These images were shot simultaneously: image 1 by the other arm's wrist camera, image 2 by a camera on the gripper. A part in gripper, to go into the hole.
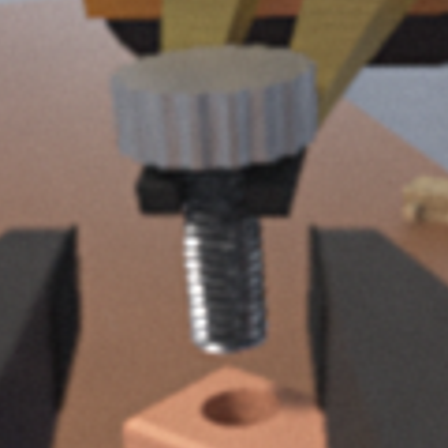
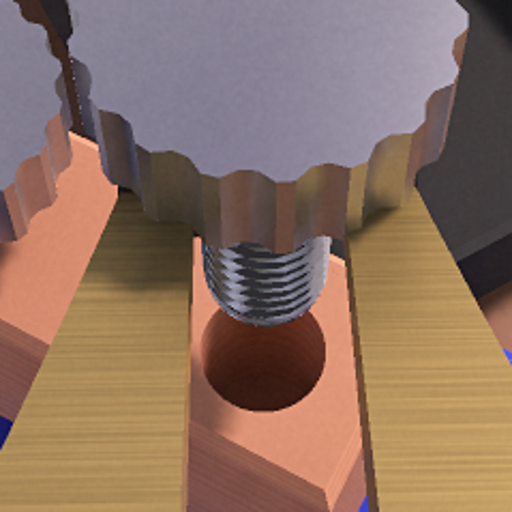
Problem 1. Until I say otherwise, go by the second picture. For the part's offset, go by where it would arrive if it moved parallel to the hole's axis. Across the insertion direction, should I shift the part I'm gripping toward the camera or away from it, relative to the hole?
I should shift it toward the camera.
